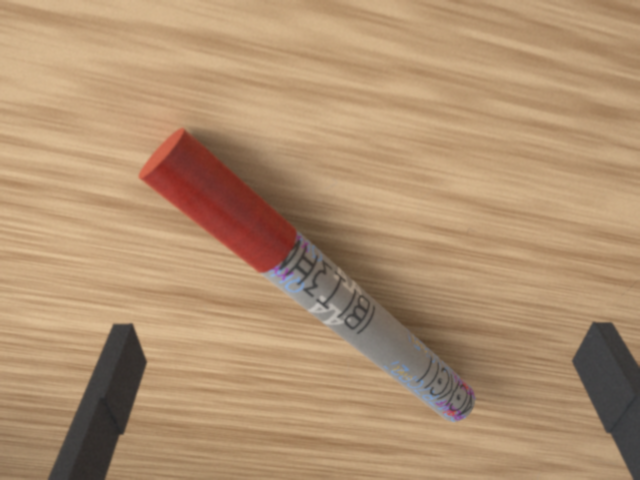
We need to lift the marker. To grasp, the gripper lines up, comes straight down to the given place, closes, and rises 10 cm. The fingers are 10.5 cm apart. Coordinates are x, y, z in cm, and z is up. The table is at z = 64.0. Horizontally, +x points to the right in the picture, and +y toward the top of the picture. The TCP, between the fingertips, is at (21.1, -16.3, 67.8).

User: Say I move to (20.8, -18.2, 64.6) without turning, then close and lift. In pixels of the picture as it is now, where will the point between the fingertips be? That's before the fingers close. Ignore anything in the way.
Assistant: (341, 300)

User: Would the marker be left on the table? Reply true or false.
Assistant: false
